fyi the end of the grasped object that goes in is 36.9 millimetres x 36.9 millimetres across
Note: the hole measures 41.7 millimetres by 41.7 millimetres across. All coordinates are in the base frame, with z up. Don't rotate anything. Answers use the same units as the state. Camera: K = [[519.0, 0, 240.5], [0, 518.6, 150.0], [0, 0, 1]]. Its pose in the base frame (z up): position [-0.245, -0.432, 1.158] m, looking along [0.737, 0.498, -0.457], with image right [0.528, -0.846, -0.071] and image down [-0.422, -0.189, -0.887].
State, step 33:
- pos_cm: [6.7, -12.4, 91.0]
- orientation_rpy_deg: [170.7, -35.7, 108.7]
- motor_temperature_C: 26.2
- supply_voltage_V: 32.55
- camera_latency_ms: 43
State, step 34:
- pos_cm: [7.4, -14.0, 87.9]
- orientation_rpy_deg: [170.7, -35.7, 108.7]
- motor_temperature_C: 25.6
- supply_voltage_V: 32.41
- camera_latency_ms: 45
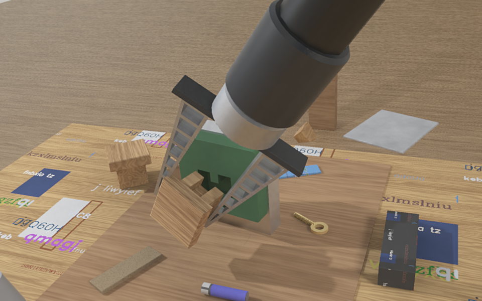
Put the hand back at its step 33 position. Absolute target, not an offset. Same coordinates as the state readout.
[6.7, -12.4, 91.0]
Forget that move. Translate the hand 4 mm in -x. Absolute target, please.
[7.0, -14.0, 87.9]
